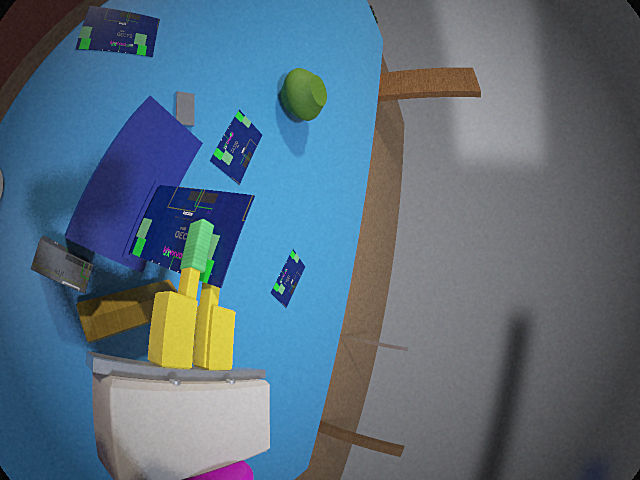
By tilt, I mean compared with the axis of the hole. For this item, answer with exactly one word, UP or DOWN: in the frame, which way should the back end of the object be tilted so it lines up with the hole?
UP
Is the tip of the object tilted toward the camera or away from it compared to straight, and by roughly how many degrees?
Toward the camera, 15.1°
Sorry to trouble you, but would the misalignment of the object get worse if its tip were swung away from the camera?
No
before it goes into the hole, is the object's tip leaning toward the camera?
yes
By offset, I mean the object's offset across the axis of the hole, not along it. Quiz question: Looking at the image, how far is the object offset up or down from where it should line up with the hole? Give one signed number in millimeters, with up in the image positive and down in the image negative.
+1 mm
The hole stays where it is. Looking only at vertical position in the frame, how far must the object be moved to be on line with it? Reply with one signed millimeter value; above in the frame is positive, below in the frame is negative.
-1 mm
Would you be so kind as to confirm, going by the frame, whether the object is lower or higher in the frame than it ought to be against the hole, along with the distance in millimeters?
Higher, 1 mm
